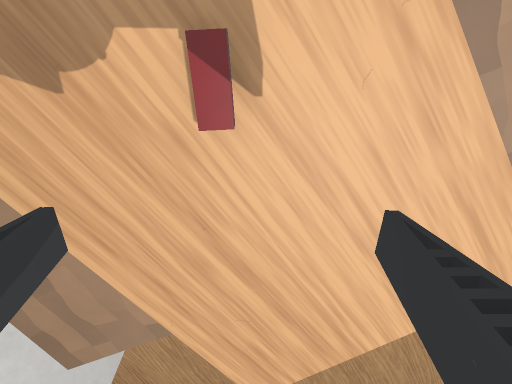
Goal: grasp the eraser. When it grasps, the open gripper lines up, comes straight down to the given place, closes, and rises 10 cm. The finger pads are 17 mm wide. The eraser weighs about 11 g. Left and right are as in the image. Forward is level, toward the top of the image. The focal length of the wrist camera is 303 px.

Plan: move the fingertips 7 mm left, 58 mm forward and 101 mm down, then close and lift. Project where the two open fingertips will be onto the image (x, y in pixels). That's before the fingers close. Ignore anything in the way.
(122, 31) and (317, 34)

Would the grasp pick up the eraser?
Yes
